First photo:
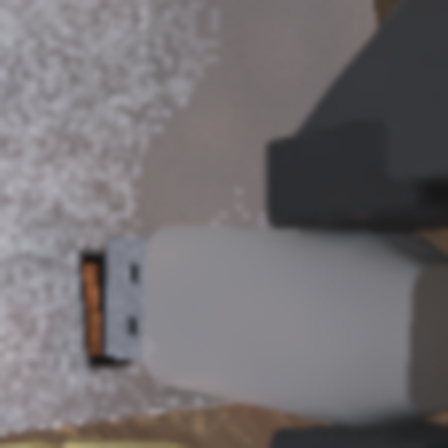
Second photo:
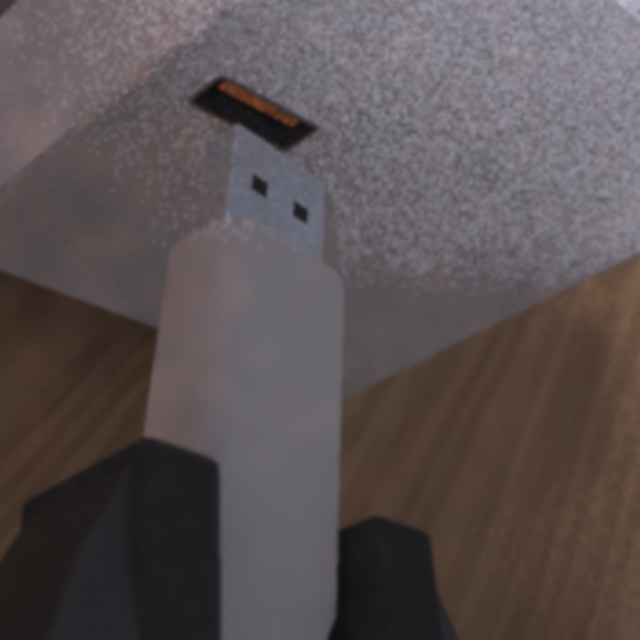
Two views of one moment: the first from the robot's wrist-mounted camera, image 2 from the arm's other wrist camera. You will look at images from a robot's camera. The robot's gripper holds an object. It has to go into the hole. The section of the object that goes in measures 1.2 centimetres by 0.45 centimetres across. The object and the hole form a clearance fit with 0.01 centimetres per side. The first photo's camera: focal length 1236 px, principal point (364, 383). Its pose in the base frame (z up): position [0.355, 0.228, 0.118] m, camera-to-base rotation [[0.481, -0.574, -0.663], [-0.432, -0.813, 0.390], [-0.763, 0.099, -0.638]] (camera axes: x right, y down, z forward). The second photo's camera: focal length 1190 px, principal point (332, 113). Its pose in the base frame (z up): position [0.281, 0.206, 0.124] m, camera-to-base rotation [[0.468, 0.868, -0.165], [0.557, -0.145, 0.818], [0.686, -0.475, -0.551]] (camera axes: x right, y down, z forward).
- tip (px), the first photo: (125, 296)
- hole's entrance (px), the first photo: (104, 309)
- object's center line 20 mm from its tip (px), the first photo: (234, 310)
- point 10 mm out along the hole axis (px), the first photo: (152, 306)
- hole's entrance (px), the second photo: (254, 115)
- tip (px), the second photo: (267, 162)
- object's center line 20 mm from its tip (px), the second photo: (252, 343)
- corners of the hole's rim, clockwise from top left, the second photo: (190, 101), (221, 77), (316, 128), (284, 149)
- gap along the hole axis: 5.4 mm
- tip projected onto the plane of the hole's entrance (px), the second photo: (266, 118)
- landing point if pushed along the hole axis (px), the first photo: (100, 297)
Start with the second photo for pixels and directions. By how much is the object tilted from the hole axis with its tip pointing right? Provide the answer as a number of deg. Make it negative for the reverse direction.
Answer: 4
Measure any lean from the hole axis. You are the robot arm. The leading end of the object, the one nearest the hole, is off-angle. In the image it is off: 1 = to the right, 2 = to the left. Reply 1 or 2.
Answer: 1
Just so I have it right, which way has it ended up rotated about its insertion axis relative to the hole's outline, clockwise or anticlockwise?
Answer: Clockwise
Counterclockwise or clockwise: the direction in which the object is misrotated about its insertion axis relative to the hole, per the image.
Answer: clockwise
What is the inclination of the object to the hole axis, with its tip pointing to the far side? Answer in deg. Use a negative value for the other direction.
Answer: 4
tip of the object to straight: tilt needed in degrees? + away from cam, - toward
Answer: -4°
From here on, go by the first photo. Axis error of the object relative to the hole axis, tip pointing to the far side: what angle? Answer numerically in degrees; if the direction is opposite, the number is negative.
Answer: 0
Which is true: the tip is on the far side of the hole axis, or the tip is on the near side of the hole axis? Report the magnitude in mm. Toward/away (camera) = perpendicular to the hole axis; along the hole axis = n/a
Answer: 0.4 mm to the near side
